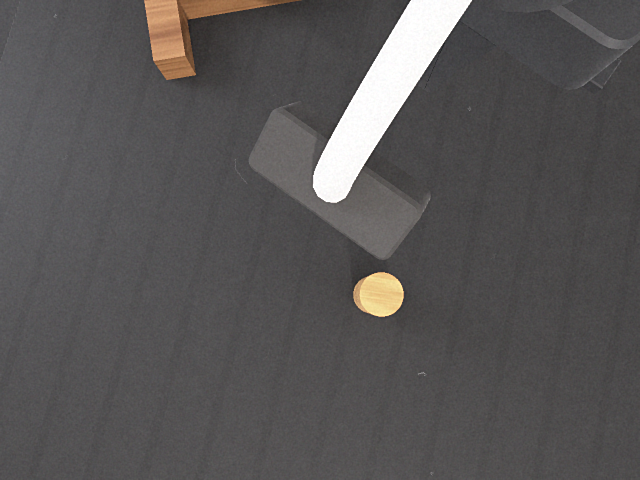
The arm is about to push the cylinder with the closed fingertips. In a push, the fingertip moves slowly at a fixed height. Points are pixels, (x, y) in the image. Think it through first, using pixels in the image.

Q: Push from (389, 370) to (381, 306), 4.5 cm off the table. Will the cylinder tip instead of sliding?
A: Center of mass: (376, 294)
The push is 4.5 cm up, and the edge of the base is 1.1 cm past the center of mass.
Tipping takes table friction over about 0.2, and most tables have more.
Answer: Yes.
